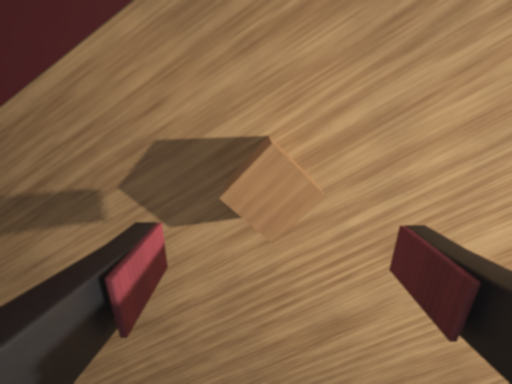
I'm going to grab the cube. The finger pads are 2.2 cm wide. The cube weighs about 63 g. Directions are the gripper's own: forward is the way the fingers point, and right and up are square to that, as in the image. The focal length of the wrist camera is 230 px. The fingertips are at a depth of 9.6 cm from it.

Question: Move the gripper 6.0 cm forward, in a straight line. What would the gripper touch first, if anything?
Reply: Nothing

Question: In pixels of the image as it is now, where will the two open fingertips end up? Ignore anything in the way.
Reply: (199, 196) and (342, 198)

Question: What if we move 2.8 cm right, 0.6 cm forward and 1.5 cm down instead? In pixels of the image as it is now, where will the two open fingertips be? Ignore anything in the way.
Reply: (234, 267) and (440, 269)

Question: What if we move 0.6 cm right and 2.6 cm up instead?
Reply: (172, 185) and (422, 187)
